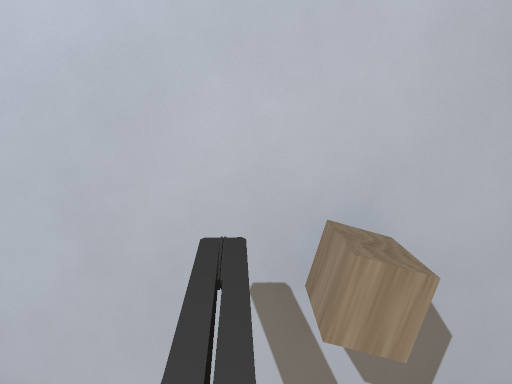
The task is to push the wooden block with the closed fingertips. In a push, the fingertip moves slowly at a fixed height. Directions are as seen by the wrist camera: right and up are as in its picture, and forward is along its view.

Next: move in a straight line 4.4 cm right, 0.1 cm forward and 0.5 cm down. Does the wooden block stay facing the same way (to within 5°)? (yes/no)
no

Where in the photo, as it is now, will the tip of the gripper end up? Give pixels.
(349, 254)

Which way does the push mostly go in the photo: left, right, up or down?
right

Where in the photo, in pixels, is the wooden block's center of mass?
(361, 282)

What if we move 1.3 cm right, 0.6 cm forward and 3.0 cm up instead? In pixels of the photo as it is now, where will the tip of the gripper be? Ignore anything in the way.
(260, 156)
